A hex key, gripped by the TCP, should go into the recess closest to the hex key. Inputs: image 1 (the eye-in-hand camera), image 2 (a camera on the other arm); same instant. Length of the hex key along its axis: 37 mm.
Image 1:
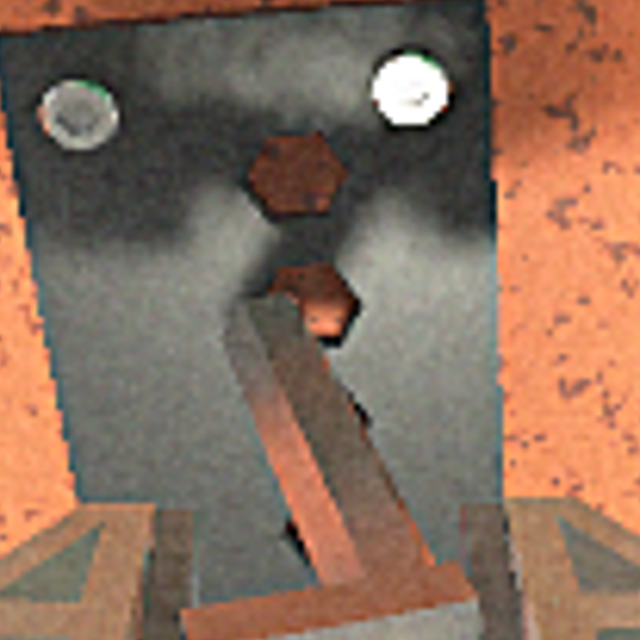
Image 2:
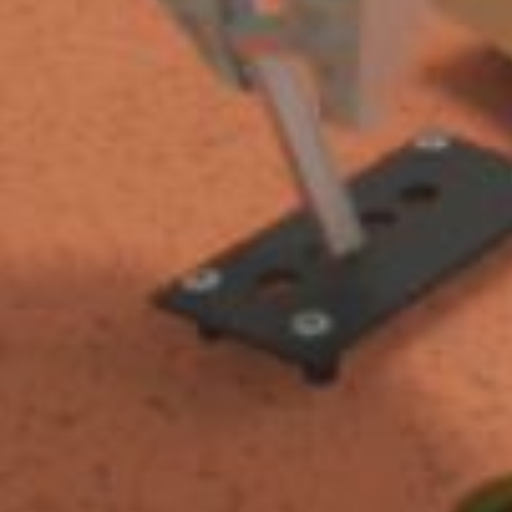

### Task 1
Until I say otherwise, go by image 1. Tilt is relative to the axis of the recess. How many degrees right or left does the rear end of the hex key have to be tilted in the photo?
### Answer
14° left.
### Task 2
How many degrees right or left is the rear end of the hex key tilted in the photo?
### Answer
14° right.
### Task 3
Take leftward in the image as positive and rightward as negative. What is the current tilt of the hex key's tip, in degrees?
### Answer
14°
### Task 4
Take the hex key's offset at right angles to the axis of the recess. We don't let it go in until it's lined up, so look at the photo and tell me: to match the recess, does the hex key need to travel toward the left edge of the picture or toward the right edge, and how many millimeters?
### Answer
Toward the right edge, 3 mm
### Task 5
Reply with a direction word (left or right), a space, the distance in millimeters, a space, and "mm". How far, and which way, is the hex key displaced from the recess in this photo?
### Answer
left 3 mm
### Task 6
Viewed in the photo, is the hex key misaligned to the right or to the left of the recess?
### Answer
Left
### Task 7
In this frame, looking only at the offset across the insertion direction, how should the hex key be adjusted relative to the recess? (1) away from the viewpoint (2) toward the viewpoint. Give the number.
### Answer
2
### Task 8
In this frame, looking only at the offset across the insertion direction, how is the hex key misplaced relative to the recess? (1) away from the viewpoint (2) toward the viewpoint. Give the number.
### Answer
1
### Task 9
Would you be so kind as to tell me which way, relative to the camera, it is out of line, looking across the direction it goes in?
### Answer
Away from the camera
